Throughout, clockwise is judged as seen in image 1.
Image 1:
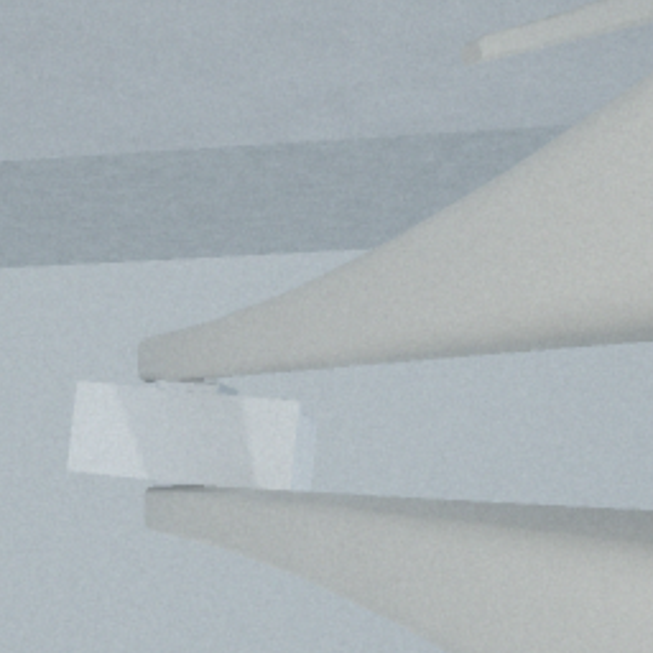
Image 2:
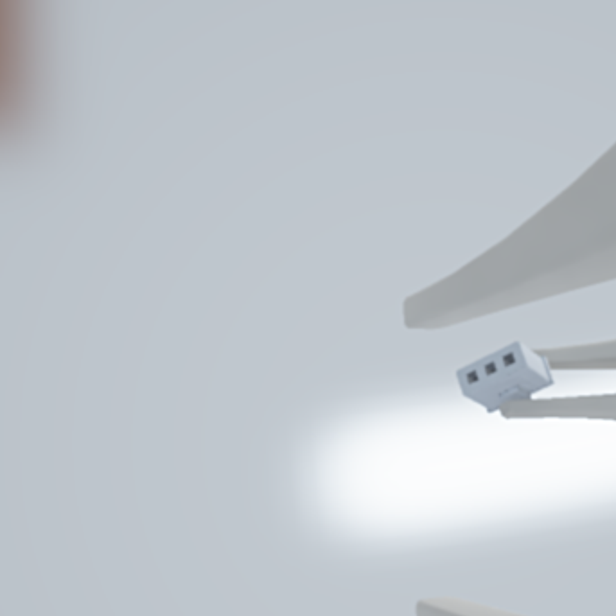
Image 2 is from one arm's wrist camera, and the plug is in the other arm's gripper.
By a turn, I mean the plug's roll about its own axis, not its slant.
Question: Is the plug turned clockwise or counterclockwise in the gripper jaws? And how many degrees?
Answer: clockwise, 8 degrees

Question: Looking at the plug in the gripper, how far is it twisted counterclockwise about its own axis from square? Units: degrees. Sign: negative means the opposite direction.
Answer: -8

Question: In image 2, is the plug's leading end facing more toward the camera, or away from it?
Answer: toward
